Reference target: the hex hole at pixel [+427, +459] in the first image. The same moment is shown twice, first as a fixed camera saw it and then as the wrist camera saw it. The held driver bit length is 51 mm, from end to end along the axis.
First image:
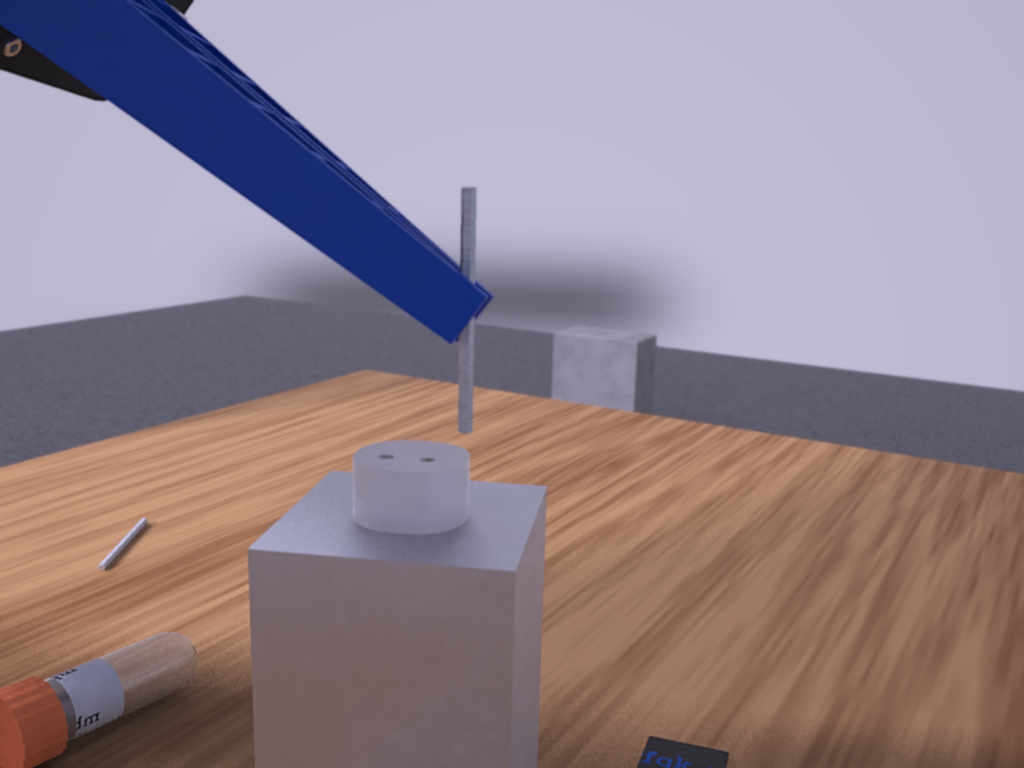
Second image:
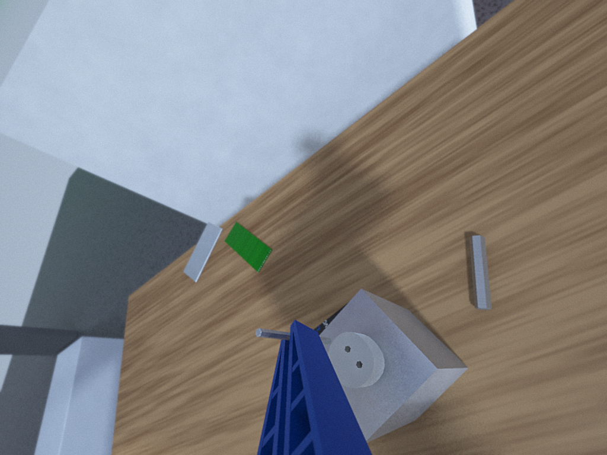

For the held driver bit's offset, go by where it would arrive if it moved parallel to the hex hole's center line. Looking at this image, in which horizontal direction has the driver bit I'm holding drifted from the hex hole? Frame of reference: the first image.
To the right.
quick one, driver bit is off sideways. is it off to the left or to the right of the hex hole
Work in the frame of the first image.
to the right
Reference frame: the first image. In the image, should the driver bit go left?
Yes
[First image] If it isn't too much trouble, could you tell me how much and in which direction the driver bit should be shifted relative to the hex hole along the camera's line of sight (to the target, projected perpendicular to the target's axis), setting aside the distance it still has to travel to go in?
1.6 mm toward the camera
